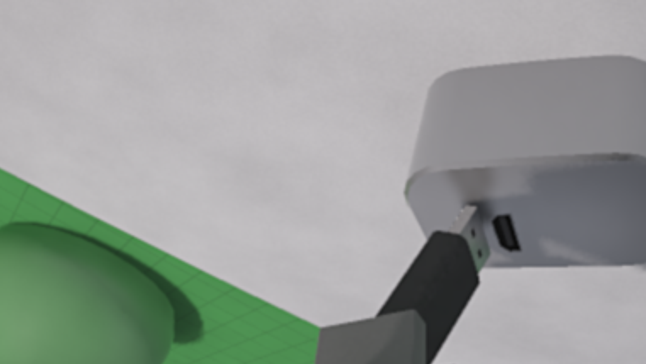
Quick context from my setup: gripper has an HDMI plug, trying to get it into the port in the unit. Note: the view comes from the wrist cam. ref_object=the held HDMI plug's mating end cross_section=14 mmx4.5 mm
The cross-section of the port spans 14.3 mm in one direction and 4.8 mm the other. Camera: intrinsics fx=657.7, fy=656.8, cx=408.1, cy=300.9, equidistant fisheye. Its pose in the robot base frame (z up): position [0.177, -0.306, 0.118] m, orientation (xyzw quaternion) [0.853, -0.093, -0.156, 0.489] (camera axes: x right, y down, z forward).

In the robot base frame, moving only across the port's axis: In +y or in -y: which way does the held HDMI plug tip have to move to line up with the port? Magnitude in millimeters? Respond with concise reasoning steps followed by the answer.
Move right ≈ 6.8 mm, along [0.96, -0.29, 0.00]
Move away from the camera ≈ 3.8 mm, along [-0.29, -0.96, 0.00]
y: 6.8 × -0.29 + 3.8 × -0.96 = -5.6 mm
Final answer: -y, 5.6 mm
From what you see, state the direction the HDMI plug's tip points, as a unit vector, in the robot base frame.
[0.28, -0.17, -0.94]
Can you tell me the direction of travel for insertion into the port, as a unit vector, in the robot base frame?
[0.00, 0.00, -1.00]
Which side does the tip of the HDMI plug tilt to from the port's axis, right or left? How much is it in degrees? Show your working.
Tip at (475, 228)
20 mm back along its center line: (433, 295)
If it were straight, that would be at (463, 307)
The difference has a component of 31.4 px left
At about 4.9 px/mm, that's 31.4 / 4.9 = 6.4 mm
Its rear end leans asin(6.4 / 20) = 19° that way, so its tip points right
Final answer: Right, 19°
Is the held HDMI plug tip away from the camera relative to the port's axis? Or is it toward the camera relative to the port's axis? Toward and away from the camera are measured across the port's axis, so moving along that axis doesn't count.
Toward
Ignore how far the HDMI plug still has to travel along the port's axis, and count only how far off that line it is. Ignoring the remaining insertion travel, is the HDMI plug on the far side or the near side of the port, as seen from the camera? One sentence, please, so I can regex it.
It is on the near side.
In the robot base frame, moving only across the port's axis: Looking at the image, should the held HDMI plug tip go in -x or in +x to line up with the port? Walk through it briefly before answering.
Move right ≈ 6.8 mm, along [0.96, -0.29, 0.00]
Move away from the camera ≈ 3.8 mm, along [-0.29, -0.96, 0.00]
x: 6.8 × 0.96 + 3.8 × -0.29 = 5.4 mm
Final answer: +x
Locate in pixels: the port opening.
(505, 233)
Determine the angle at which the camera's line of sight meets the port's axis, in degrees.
55°
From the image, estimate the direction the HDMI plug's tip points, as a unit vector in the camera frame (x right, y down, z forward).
[0.48, -0.73, 0.48]
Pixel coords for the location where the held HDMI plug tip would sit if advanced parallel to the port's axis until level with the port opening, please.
(477, 219)
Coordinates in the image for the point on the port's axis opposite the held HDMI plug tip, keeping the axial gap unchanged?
(504, 242)
